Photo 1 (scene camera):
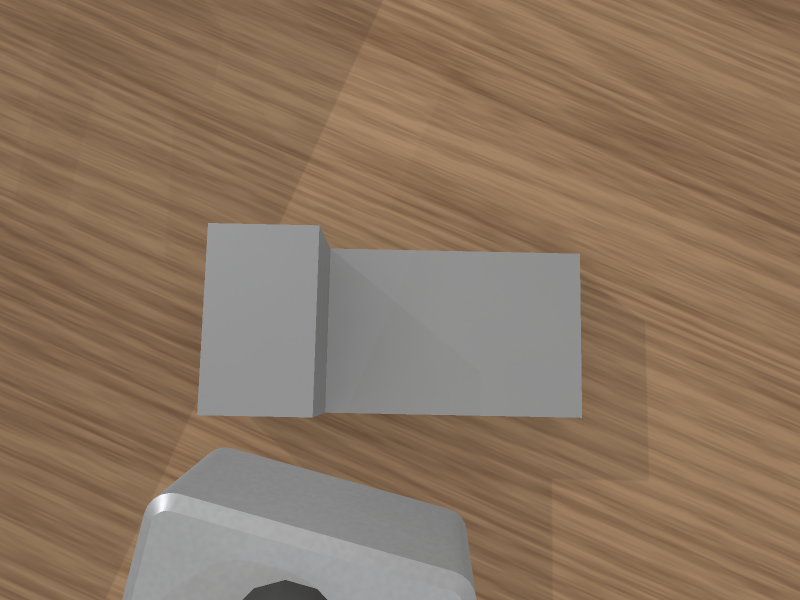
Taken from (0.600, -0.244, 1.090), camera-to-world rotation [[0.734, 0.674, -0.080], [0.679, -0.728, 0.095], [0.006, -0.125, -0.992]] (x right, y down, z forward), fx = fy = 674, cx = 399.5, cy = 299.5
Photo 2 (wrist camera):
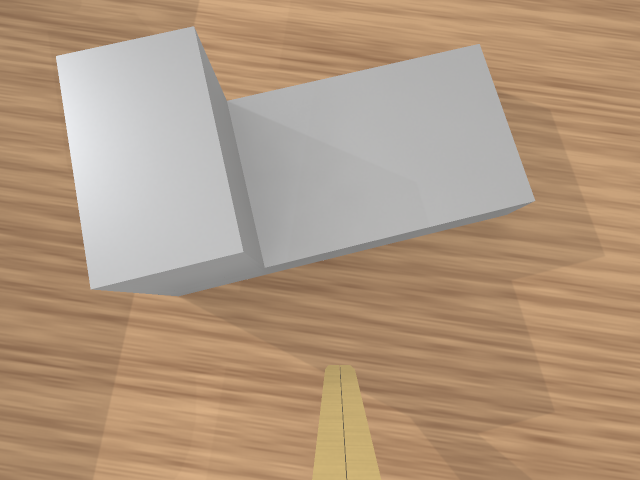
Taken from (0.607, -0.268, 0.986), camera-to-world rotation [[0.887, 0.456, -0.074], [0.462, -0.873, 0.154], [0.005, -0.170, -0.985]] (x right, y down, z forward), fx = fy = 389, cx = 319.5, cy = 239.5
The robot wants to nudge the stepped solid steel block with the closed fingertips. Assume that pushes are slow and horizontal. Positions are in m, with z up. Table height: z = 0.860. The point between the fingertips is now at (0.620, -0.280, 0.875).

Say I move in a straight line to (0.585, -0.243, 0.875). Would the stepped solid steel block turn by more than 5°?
No

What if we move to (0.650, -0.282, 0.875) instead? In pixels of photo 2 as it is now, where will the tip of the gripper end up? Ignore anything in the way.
(434, 430)

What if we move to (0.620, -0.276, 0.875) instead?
(346, 356)
